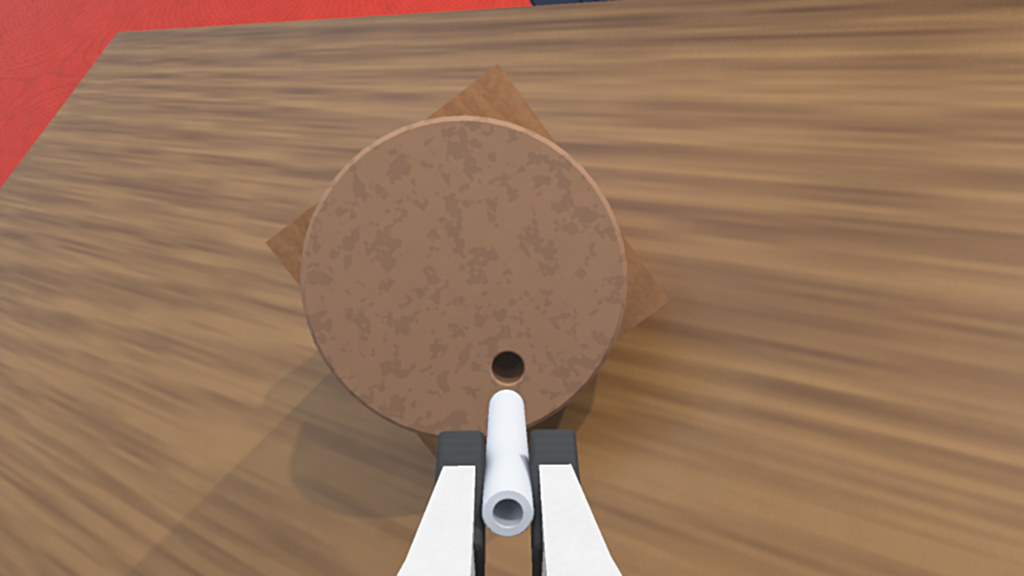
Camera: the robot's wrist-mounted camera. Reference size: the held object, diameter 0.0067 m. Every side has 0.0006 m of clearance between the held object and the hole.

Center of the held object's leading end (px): (506, 406)
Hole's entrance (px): (507, 368)
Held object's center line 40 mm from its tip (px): (507, 488)
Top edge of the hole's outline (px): (507, 352)
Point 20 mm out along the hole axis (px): (508, 390)
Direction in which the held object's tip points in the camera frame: [-0.01, -0.14, 0.99]

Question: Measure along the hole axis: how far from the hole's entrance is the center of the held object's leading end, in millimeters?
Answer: Can't tell exactly when looking along the axis: about 19 to 38 mm. A side view would help.
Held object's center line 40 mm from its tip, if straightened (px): (507, 487)
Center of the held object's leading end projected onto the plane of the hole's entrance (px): (506, 368)

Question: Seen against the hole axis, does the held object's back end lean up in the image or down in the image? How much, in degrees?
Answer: 0 degrees

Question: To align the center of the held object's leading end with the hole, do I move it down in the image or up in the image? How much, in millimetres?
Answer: 0.0 mm

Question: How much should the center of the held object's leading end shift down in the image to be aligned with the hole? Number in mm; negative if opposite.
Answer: 0.0

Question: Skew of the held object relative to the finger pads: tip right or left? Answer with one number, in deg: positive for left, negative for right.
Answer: 0

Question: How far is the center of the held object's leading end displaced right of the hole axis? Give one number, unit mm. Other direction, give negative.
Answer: -0.4

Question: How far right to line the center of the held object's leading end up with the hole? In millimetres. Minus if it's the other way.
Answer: 0.4
